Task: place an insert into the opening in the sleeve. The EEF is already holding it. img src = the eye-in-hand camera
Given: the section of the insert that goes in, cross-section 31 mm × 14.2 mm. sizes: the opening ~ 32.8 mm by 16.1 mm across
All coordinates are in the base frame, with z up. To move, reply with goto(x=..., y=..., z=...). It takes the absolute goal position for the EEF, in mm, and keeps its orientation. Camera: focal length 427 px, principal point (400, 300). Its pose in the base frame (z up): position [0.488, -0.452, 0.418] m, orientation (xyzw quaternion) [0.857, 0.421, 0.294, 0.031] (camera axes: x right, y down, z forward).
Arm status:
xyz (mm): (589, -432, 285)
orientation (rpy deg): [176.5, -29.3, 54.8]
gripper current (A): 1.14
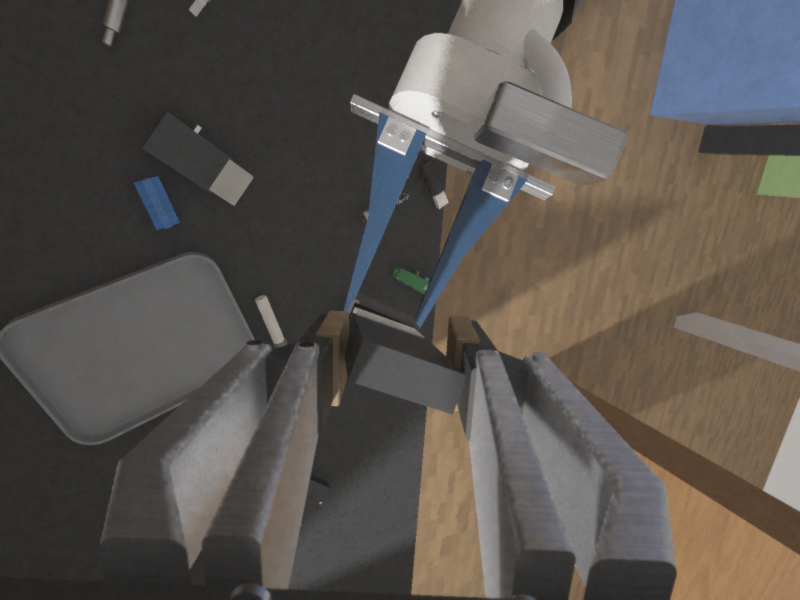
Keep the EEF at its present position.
goto(x=589, y=-432, z=285)
